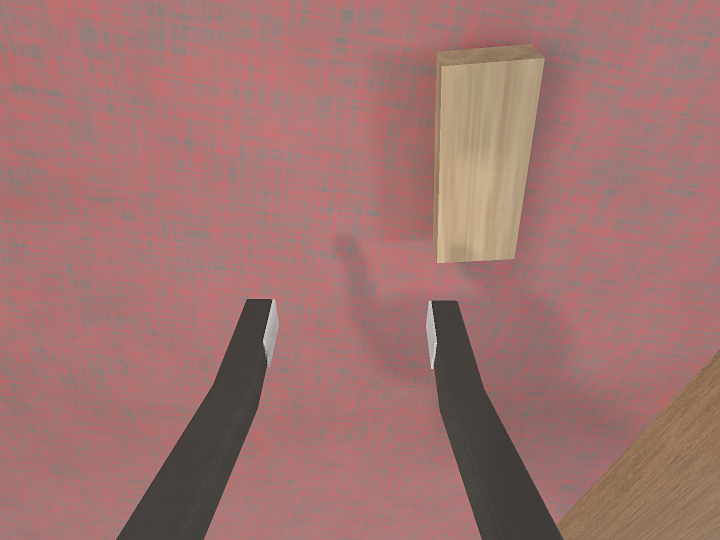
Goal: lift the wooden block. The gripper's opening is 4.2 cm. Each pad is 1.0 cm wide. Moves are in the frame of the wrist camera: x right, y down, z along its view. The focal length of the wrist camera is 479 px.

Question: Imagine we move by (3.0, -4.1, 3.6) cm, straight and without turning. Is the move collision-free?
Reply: Yes.

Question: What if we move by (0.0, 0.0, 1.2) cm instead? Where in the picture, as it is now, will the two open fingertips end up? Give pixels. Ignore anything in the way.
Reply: (284, 308) and (421, 309)

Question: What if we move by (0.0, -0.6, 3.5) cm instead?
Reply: (294, 286) and (413, 287)

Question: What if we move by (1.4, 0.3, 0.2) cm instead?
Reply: (327, 322) and (476, 323)

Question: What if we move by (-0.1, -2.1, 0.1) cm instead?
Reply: (272, 236) and (421, 237)
